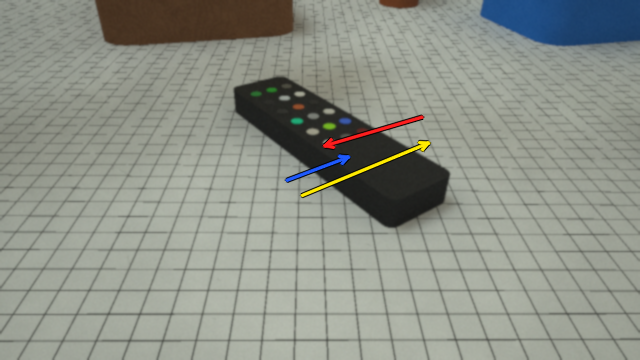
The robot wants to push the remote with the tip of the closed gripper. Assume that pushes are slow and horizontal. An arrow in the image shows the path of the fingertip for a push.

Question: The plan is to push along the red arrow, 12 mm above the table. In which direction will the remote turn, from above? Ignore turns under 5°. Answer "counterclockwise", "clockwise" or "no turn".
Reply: clockwise
